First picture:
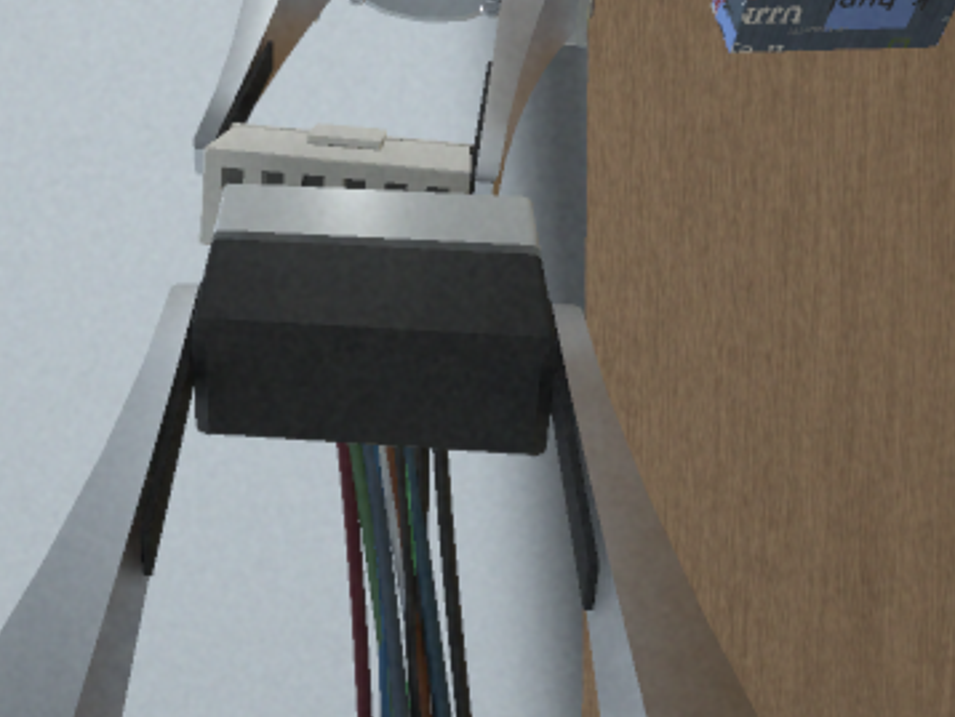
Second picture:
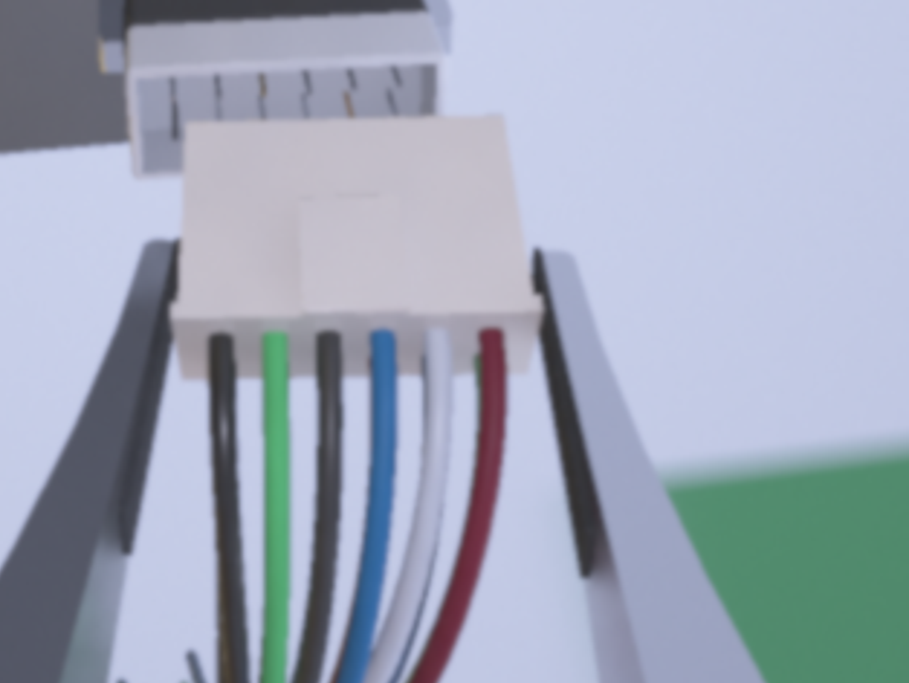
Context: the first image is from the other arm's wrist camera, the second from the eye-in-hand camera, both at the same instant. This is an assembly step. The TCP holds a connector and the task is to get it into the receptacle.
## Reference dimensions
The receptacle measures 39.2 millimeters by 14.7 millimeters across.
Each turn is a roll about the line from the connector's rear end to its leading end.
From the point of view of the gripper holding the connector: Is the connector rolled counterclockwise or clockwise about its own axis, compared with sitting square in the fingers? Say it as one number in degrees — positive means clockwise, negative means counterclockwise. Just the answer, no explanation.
0.7
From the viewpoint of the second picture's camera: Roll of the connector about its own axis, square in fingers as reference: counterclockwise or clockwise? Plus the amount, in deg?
0.7° clockwise
